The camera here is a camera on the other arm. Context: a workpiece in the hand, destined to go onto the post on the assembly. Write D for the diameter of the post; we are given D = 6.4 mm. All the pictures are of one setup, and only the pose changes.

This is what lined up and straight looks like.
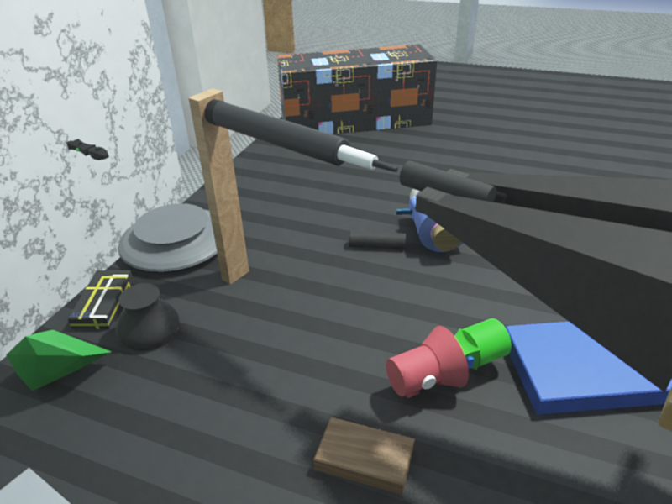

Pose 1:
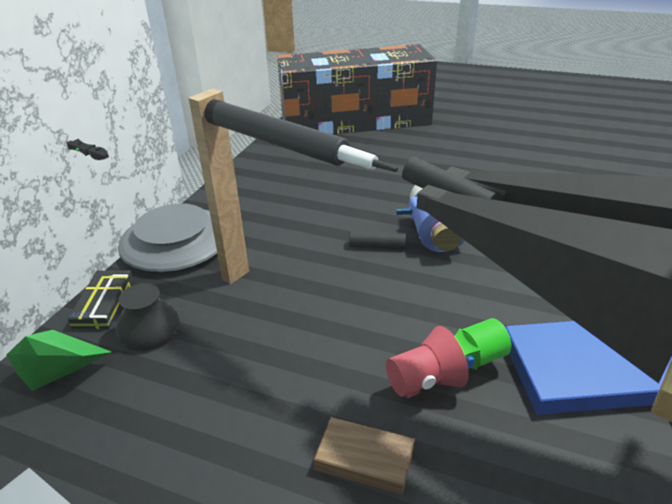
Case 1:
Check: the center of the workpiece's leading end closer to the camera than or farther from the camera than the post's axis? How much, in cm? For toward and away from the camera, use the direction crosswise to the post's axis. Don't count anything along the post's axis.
farther, 0.3 cm
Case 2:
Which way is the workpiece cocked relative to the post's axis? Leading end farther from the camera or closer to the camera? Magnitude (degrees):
closer, 6°
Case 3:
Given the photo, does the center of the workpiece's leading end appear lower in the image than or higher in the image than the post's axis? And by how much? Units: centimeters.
higher, 0.2 cm
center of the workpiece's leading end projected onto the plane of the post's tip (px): (402, 165)

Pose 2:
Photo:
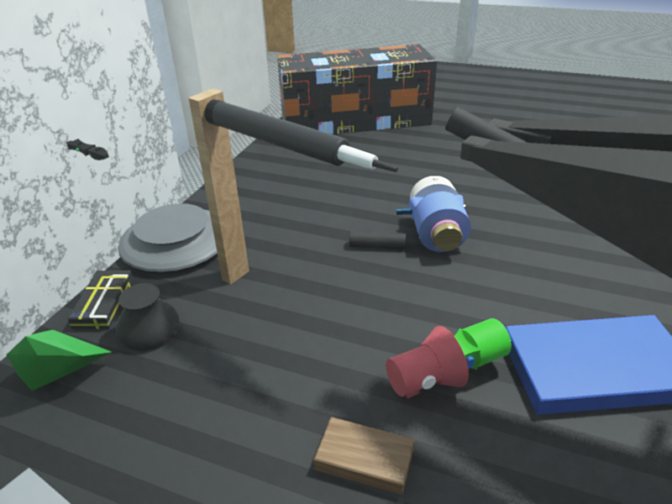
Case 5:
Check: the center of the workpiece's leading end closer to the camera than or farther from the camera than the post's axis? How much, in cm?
farther, 1.3 cm
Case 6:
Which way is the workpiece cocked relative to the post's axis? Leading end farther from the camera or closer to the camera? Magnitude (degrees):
closer, 17°
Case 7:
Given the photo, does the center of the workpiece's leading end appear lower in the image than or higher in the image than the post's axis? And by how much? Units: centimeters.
higher, 2.5 cm
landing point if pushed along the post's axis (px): (428, 112)

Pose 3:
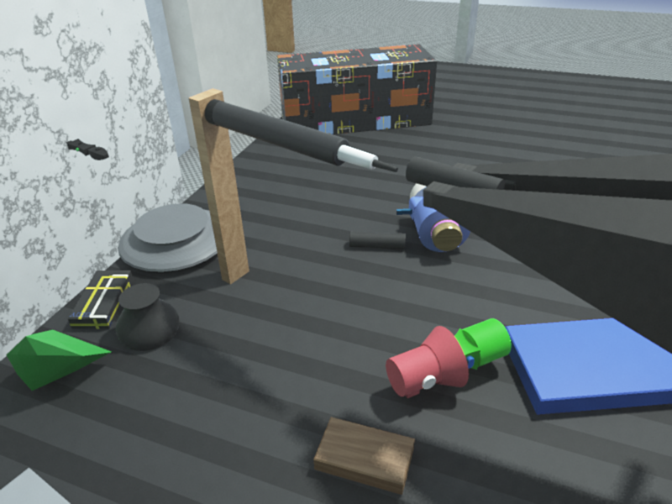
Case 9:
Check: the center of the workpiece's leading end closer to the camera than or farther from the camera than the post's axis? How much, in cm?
closer, 0.1 cm
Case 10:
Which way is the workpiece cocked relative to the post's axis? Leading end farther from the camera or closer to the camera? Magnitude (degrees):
closer, 1°
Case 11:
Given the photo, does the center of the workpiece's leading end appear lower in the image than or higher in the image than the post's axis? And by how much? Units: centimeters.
higher, 0.2 cm
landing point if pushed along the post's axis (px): (397, 164)

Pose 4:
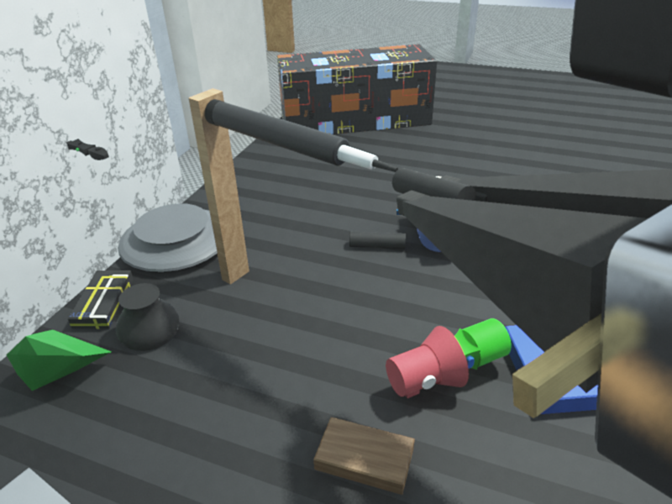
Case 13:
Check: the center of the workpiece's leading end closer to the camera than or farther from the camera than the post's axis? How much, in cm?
farther, 0.3 cm
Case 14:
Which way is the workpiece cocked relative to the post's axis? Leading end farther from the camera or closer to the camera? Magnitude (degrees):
farther, 21°
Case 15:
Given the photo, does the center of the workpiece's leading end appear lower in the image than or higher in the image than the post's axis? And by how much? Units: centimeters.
lower, 0.3 cm
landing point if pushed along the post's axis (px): (397, 178)

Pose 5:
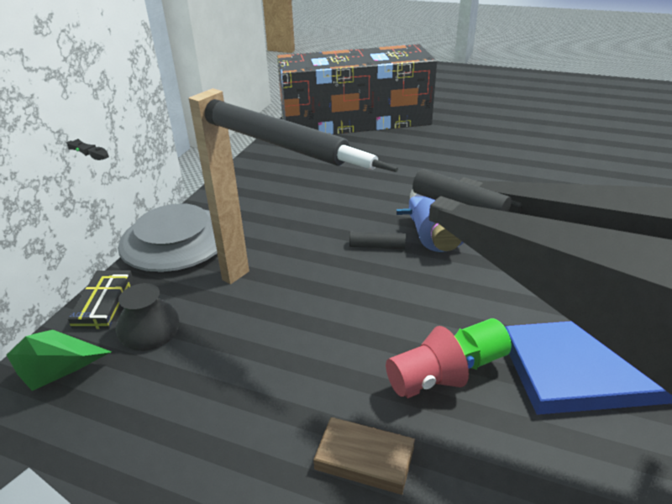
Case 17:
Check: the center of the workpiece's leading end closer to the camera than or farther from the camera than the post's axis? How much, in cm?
farther, 0.1 cm
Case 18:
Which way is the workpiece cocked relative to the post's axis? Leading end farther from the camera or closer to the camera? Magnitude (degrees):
0°
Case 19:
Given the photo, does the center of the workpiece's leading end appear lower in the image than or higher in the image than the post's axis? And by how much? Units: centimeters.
lower, 0.1 cm
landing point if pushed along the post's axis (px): (396, 173)
